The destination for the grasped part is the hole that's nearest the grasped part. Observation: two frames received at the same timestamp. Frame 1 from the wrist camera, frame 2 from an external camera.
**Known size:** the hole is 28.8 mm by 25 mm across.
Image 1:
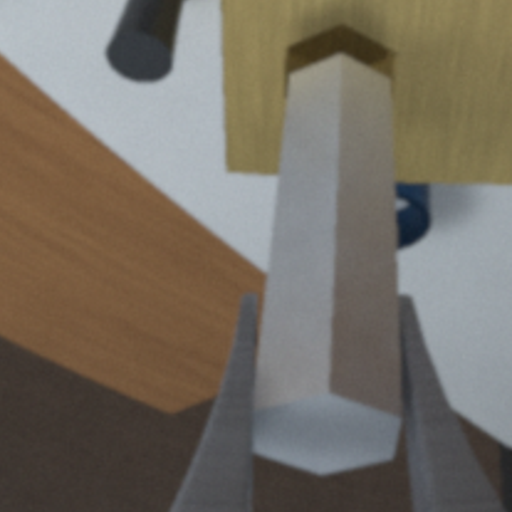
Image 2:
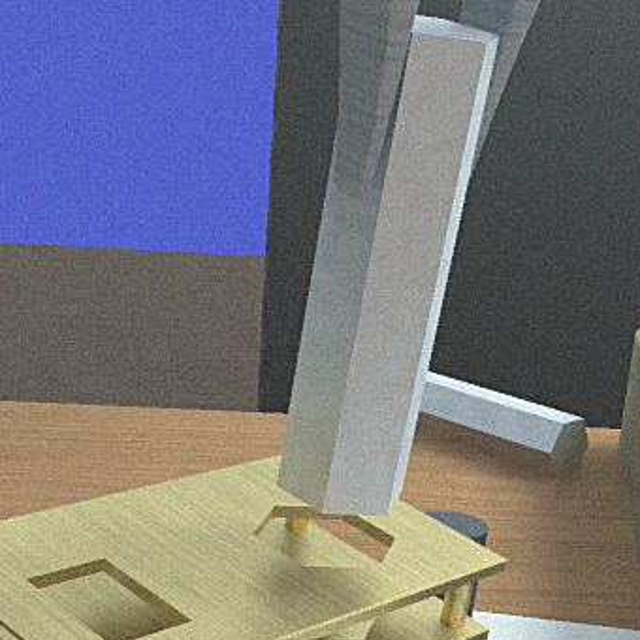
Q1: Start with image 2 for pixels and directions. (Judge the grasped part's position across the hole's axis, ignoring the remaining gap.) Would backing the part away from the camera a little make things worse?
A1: No
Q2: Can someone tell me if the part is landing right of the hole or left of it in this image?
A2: It's landing right of it.
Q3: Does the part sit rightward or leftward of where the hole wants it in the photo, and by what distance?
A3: Rightward, 1.1 mm
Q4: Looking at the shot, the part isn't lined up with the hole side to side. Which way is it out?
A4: Right
